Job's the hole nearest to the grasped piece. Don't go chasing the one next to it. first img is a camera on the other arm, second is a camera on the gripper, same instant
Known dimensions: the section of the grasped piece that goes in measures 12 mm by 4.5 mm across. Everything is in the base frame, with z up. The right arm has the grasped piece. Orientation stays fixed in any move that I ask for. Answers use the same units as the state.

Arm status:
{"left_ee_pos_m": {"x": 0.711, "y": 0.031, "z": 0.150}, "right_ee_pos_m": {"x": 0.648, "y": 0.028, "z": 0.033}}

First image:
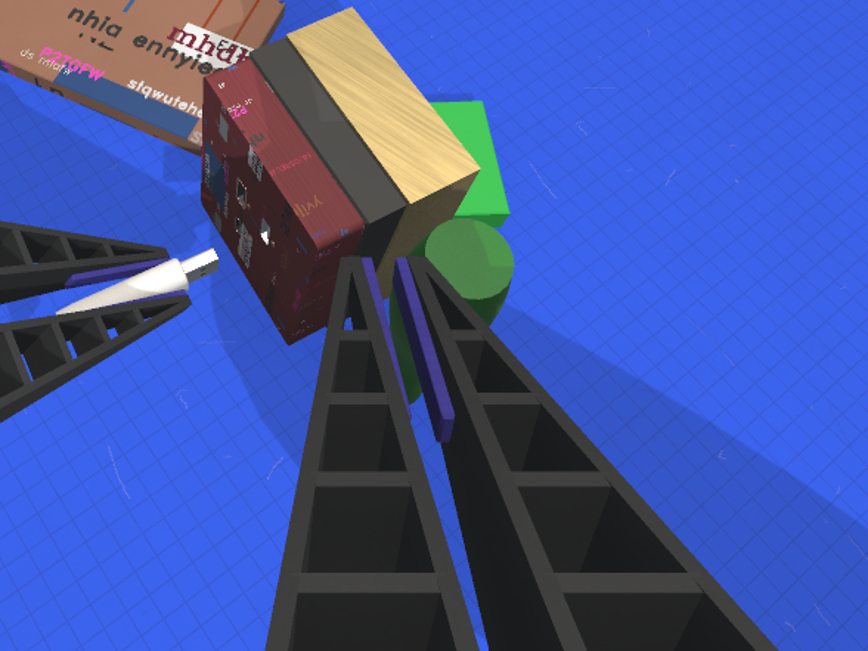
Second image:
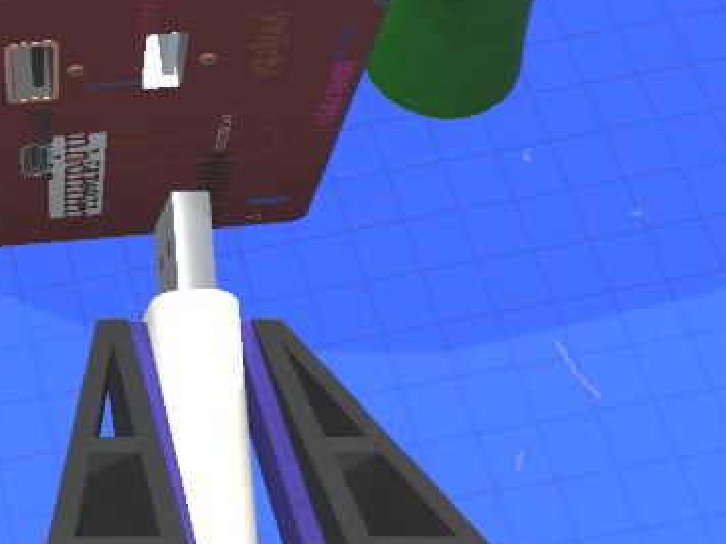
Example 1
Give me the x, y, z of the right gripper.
{"x": 0.648, "y": 0.028, "z": 0.033}
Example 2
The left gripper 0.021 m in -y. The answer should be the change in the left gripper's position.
{"x": 0.000, "y": -0.021, "z": 0.000}
